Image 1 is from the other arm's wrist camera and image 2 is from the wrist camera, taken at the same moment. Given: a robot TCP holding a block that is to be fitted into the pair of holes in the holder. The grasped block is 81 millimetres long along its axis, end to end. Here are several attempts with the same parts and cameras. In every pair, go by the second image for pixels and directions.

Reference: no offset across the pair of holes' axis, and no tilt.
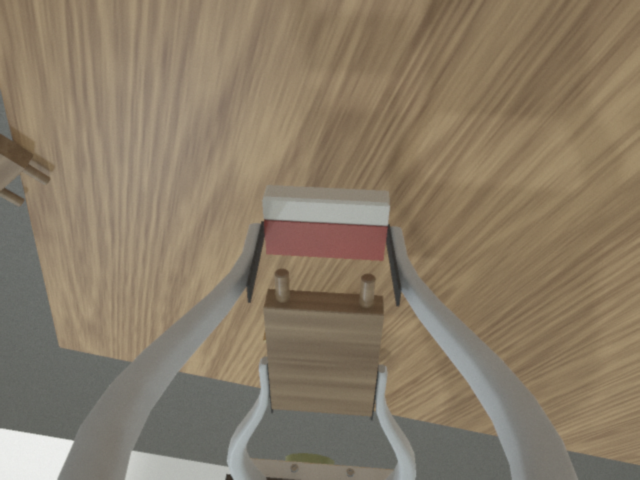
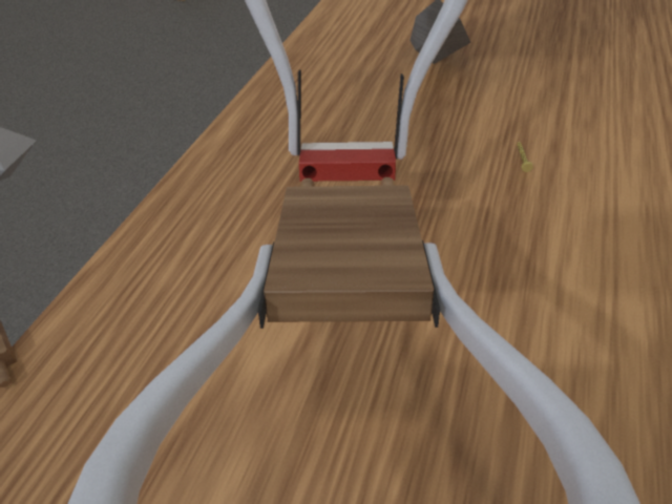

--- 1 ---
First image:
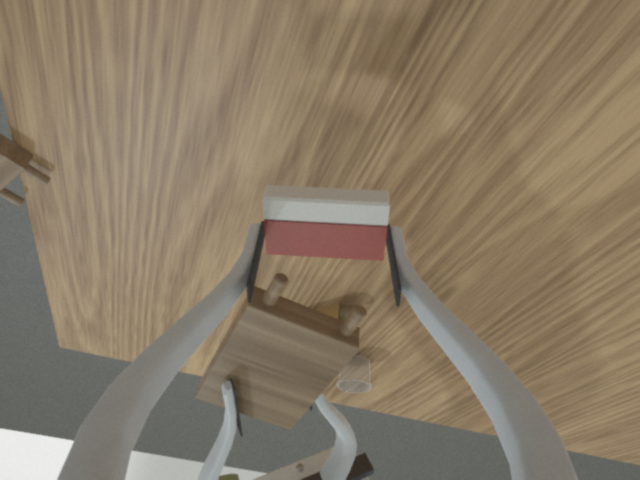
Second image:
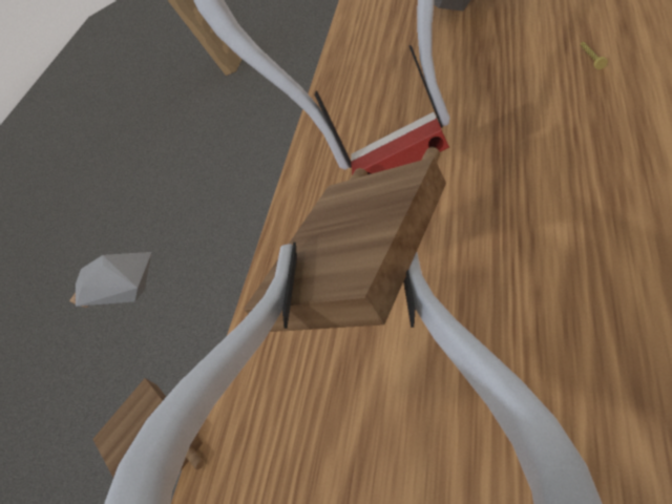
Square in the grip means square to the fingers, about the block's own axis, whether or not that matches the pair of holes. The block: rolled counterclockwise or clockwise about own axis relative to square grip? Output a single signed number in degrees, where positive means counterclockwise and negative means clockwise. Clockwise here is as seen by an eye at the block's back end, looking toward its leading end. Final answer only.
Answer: 30

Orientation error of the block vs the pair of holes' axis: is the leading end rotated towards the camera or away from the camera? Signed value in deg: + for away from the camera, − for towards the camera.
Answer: -6

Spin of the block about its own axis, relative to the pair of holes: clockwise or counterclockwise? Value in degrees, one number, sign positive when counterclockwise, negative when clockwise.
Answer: 0
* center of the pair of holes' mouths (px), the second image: (400, 161)
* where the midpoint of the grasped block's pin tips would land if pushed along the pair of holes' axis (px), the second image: (392, 149)

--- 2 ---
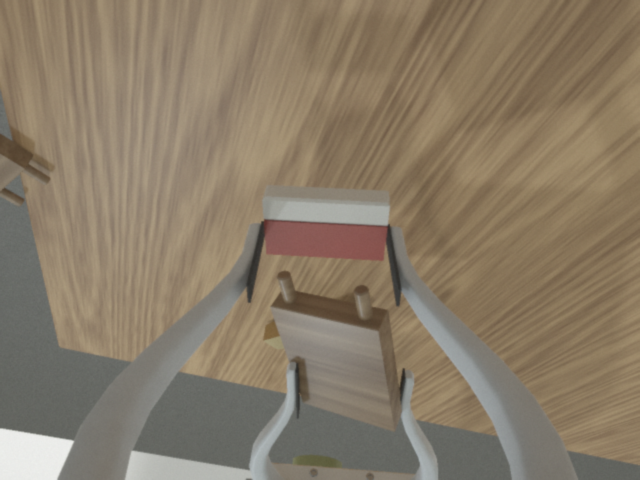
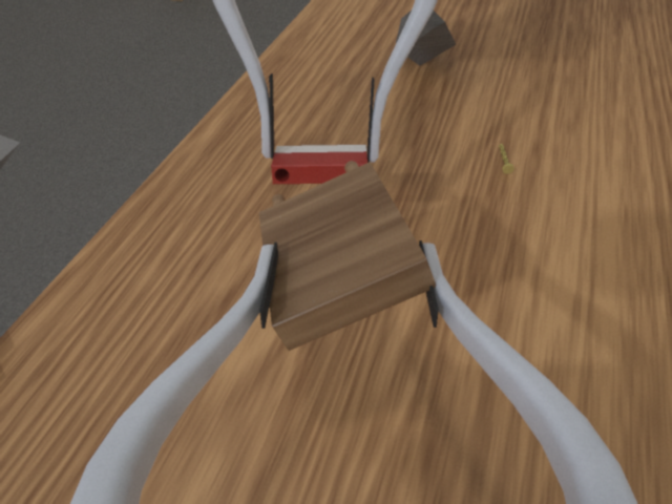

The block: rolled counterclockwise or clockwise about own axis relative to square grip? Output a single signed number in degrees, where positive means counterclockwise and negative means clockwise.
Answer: 21

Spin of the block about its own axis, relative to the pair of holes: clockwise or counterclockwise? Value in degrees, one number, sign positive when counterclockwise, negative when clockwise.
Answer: 21
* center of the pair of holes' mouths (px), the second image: (319, 174)
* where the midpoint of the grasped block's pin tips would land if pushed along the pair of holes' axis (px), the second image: (316, 170)

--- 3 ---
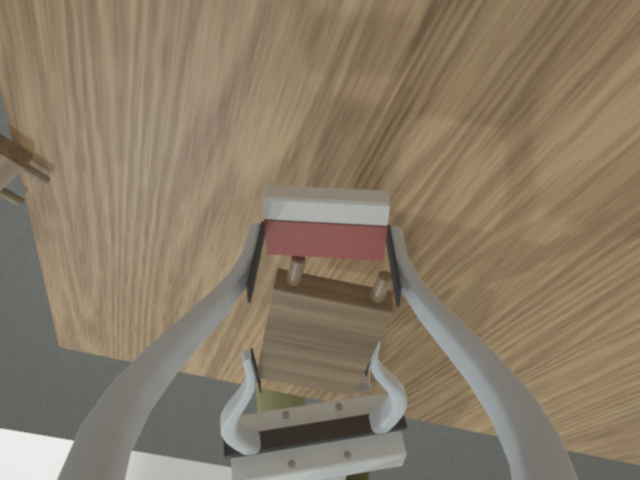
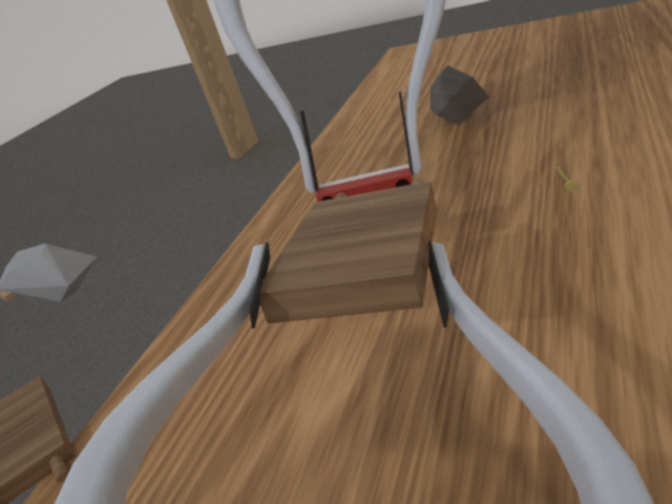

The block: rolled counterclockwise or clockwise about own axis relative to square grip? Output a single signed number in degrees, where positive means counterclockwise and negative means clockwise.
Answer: 15

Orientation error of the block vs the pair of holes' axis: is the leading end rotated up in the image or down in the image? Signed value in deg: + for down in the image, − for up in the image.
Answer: -9

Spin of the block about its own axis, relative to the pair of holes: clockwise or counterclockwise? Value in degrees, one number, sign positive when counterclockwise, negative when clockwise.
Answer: 1
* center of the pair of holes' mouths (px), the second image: (365, 194)
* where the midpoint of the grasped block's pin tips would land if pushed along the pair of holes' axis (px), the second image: (379, 188)
